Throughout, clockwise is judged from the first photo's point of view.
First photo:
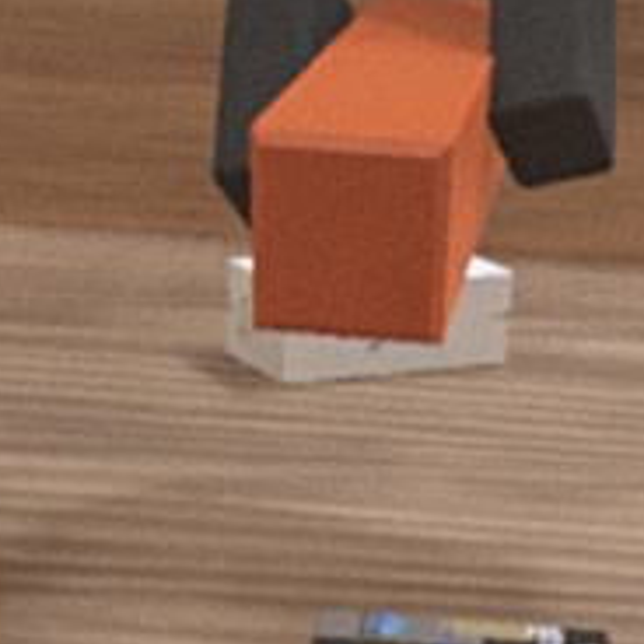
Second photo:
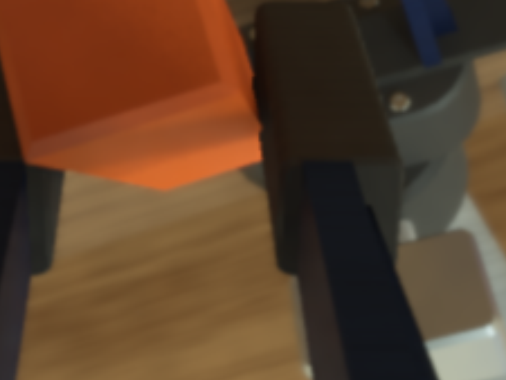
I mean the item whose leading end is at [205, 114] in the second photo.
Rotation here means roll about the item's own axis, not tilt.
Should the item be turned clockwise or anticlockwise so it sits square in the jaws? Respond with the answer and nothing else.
anticlockwise
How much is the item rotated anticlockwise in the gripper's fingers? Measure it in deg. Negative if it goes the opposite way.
-16.4
